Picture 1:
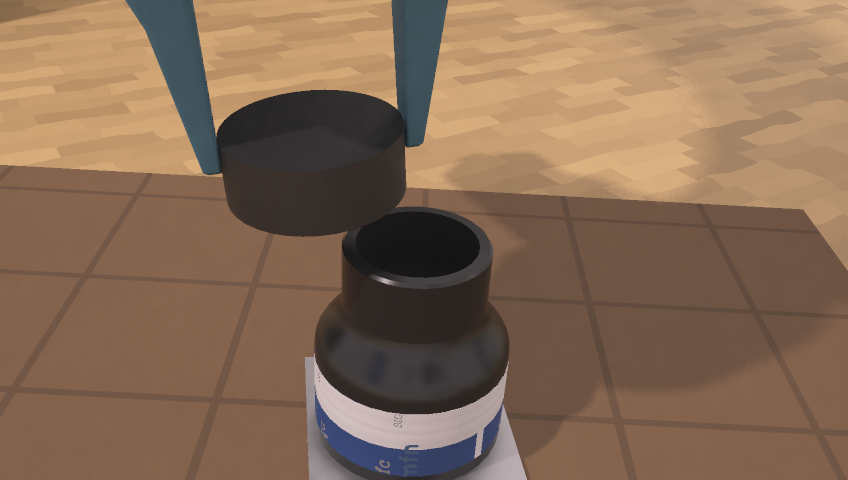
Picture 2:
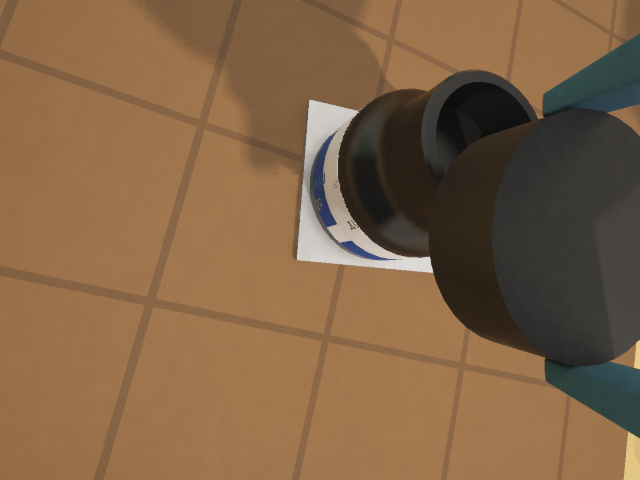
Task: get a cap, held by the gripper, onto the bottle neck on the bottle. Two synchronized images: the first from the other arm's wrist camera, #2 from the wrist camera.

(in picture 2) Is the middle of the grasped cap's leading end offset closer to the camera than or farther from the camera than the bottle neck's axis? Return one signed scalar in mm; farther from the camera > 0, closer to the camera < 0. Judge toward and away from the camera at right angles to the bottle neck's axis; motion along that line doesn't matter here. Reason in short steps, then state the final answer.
Picture 2: leading end at (516,237), bottle neck at (489,144)
Picture 1: leading end at (317,188), bottle neck at (417,242)
Let g be the gap along the axis, d the offset away from picture 2's camera, and s the offset downward in picture 2
s ≈ 21.5 mm
In picture 2 it looks -1.4 mm out along the axis: 0.71 g + 0.7 d - 0.09 s = -1.4
In picture 1 it looks 11.5 mm out along the axis: 0.85 g - 0.46 d - 0.26 s = 11.5
Solving: g = 13.2 mm, d = -12.7 mm
Answer: -12.7

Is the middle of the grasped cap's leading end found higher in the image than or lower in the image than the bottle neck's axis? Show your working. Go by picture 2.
Leading end at (516,237), bottle neck at (489,144)
Gap along the axis ≈ 13.4 mm
Pushed straight on, it lands at (472,242)
Its miss has a component of 90.7 px down in the image
Scale that way ≈ 4.21 px/mm
Offset = 90.7 / 4.21 = 21.5 mm
Answer: Lower

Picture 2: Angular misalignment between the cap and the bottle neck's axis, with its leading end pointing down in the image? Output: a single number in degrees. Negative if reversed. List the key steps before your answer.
Leading end at (516,237)
10 mm back along its center line: (559,237)
If it were straight, that would be at (559,233)
The difference has a component of 4.3 px down in the image
At about 5.5 px/mm, that's 4.3 / 5.5 = 0.8 mm
Its rear end leans asin(0.8 / 10) = 5° that way, so its leading end points up in the image
Answer: -5

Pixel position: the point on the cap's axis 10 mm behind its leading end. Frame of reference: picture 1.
(313,151)

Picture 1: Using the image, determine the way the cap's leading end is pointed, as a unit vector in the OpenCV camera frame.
[0.02, 0.84, 0.55]

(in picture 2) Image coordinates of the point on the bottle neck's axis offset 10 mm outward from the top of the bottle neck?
(522,131)

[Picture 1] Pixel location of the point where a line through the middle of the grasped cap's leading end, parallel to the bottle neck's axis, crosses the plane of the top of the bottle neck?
(318,236)

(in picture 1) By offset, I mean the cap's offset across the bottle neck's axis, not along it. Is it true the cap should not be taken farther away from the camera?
Yes

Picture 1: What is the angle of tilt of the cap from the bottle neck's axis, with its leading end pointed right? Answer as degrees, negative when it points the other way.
4

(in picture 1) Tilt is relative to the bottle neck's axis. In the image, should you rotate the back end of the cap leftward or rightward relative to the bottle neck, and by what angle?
Rightward, 4°
